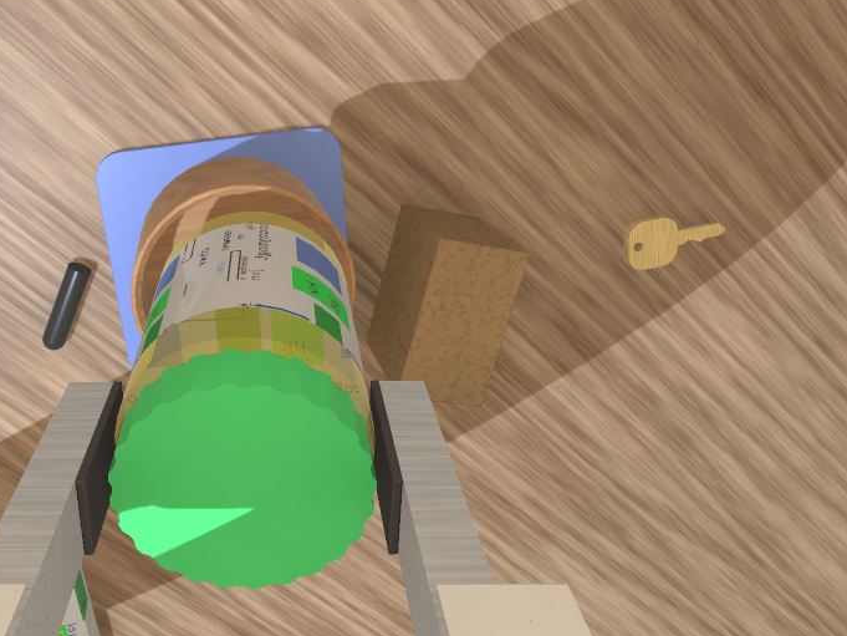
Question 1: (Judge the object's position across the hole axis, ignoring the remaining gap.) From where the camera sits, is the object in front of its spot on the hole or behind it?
in front
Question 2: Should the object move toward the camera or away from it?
away
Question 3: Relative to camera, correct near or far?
Far
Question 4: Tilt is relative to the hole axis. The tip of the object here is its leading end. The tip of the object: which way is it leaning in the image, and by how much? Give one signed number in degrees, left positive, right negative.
-8°
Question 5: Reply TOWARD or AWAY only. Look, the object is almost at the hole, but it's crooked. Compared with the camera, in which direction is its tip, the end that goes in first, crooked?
TOWARD
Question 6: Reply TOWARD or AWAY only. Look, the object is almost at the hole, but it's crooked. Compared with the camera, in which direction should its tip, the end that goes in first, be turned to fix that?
AWAY
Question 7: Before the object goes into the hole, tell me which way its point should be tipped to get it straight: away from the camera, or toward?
Away
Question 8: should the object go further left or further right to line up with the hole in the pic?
further left
